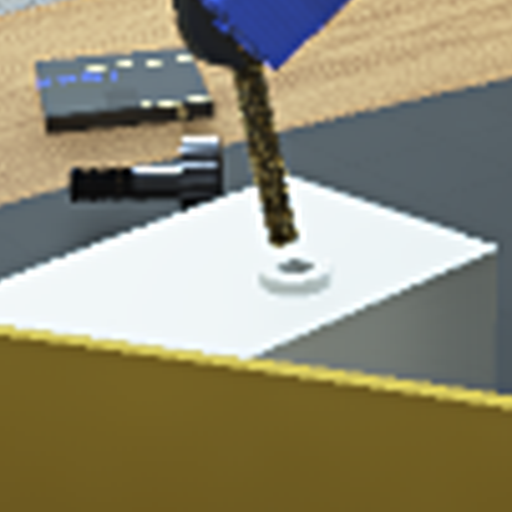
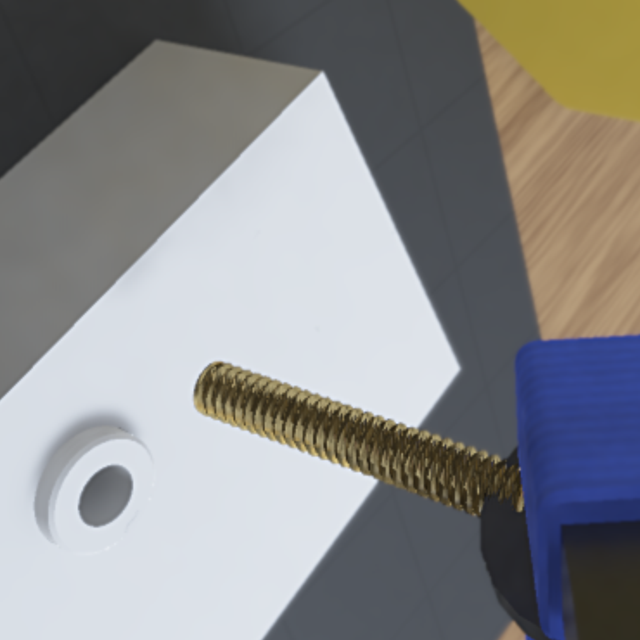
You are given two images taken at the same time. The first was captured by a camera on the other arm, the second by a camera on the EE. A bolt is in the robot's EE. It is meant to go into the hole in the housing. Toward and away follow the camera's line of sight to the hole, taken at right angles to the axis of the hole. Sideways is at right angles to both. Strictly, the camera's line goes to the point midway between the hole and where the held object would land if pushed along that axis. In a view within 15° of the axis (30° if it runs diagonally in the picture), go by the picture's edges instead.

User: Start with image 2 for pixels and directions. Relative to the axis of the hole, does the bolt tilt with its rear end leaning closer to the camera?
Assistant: No
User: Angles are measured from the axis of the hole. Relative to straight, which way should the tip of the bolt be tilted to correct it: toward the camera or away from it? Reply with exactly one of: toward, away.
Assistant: away
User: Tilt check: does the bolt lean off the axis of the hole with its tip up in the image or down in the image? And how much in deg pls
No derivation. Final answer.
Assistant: Down, 5 deg
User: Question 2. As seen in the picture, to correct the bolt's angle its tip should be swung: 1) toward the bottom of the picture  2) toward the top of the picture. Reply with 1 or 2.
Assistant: 2
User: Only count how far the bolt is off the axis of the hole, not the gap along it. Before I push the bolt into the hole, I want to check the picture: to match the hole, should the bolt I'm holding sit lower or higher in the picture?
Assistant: lower
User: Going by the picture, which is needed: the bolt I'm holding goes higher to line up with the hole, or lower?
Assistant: lower
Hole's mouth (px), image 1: [295, 266]
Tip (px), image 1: [283, 241]
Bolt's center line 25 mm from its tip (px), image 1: [249, 81]
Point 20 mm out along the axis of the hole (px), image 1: [292, 145]
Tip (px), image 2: [210, 386]
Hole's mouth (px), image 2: [106, 495]
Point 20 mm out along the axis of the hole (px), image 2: [255, 583]
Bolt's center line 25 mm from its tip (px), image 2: [464, 478]
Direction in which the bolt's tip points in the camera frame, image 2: [-0.87, -0.21, 0.45]
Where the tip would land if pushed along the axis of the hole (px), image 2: [140, 355]
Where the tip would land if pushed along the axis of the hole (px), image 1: [285, 302]
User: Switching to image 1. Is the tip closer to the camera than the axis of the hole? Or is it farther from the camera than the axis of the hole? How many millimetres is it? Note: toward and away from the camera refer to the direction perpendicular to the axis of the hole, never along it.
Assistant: Closer, 13.2 mm
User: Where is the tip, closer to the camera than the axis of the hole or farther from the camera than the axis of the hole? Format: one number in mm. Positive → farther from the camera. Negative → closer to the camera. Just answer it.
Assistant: -13.2
